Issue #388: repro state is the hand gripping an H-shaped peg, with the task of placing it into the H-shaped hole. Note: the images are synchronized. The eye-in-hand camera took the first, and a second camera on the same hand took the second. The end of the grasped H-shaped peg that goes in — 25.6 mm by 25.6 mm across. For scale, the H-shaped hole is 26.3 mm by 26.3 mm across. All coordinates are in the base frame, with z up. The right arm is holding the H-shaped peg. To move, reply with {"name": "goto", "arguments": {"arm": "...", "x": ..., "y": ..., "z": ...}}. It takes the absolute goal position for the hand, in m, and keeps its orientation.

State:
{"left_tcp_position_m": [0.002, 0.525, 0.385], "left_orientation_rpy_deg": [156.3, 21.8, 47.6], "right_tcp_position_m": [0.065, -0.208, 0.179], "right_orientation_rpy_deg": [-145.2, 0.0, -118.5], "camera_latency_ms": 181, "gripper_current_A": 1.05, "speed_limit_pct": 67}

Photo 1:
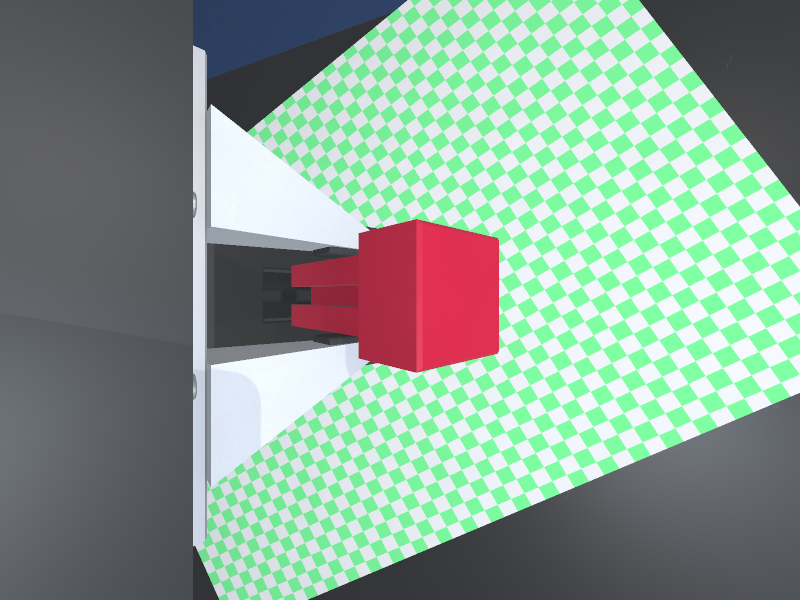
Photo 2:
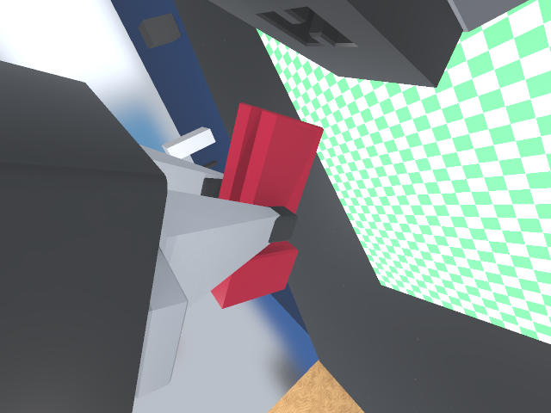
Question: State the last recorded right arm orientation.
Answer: [-145.2, 0.0, -118.5]
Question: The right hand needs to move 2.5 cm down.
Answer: {"name": "goto", "arguments": {"arm": "right", "x": 0.065, "y": -0.208, "z": 0.154}}
